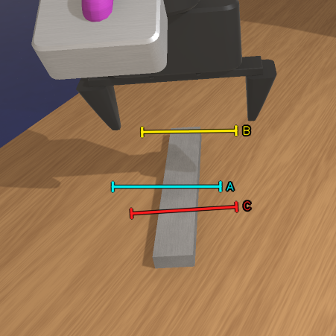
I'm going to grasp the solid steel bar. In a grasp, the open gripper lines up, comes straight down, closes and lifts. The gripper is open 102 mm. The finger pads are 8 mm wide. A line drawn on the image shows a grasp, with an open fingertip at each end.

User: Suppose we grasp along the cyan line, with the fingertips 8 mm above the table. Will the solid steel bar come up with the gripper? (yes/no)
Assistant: yes
